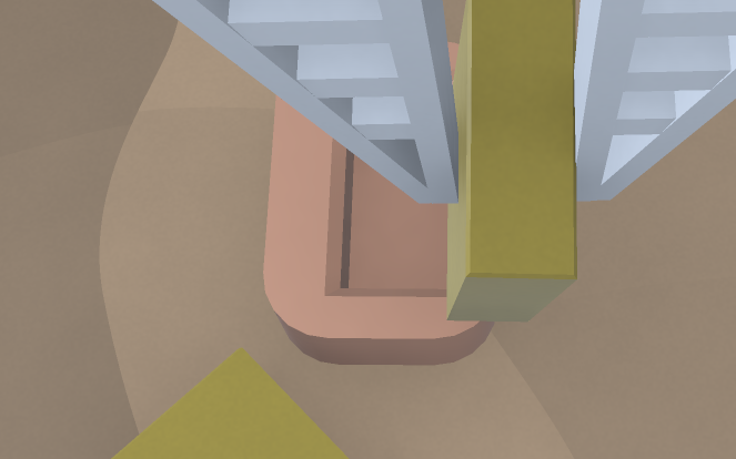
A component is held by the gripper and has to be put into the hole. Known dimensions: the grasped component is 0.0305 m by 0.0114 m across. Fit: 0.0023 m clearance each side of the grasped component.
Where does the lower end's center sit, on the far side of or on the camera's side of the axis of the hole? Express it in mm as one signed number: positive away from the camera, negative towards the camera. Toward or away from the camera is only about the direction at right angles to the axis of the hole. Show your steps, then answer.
Lower end at (487, 215), hole at (395, 177)
Gap along the axis ≈ 9.0 mm
Pushed straight in, it lands at (485, 240)
Its miss has a component of 64.1 px towards the camera
Scale that way ≈ 5.95 px/mm
Offset = 64.1 / 5.95 = 10.8 mm
Final answer: -10.8
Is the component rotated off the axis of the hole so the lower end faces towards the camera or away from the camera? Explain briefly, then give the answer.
If it were straight, the component would be seen about 25° from end-on
It's seen about 14° from end-on
Its rear end leans 25 - 14 = 11° towards the camera, so its lower end points away from the camera
Final answer: away
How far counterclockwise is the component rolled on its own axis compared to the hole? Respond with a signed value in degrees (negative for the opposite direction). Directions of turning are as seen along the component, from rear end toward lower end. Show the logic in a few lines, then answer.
Across its lower end, its midline runs from (450, 214) to (524, 216)
Matched to the hole, that would run from (450, 214) to (524, 216)
So it's rolled about 0°
Final answer: 0
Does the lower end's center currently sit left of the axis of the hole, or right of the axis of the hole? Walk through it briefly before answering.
Lower end at (487, 215), hole at (395, 177)
Gap along the axis ≈ 9.0 mm
Pushed straight in, it lands at (485, 240)
Its miss has a component of 88.1 px right
Scale that way ≈ 6.54 px/mm
Offset = 88.1 / 6.54 = 13.5 mm
Final answer: right
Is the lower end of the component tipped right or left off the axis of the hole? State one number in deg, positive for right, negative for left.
-3
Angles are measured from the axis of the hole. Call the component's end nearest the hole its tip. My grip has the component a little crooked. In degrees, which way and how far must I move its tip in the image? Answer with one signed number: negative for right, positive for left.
-3°
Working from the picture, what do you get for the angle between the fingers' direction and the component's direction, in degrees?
12°
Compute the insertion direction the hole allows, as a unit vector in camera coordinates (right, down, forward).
[-0.04, 0.31, 0.95]
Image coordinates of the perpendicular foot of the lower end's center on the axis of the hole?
(392, 149)
